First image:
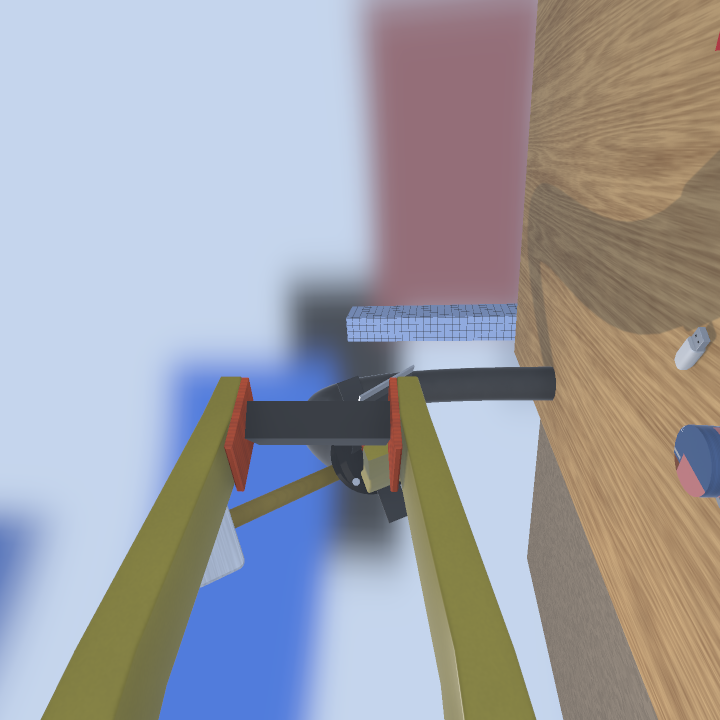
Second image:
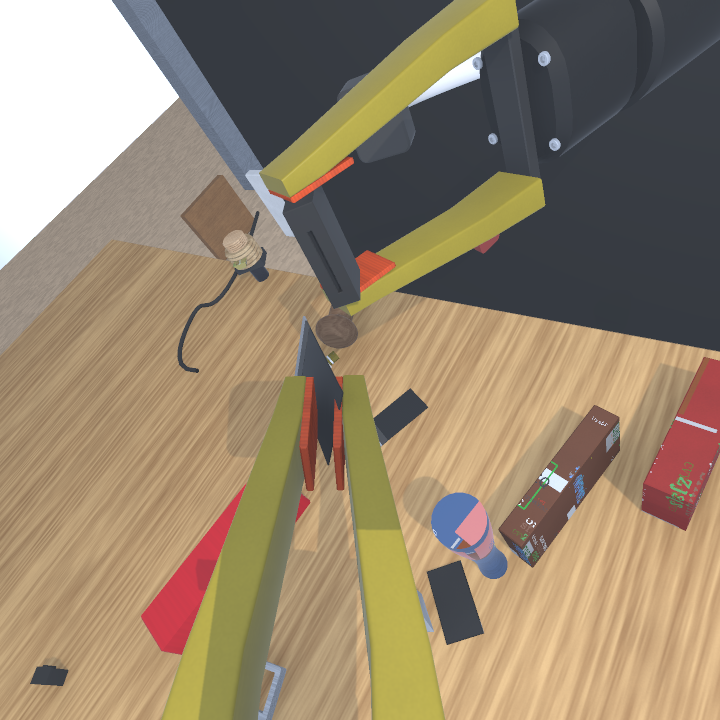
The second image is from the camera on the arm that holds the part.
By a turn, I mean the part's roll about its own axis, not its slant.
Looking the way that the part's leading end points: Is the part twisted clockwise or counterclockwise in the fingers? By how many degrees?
clockwise, 12 degrees
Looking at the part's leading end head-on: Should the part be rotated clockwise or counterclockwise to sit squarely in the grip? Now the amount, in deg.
clockwise, 12 degrees
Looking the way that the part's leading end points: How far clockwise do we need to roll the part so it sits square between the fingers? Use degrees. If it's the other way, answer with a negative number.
-12
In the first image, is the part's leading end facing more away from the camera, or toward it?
toward
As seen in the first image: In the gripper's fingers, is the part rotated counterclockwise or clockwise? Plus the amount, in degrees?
counterclockwise, 12 degrees
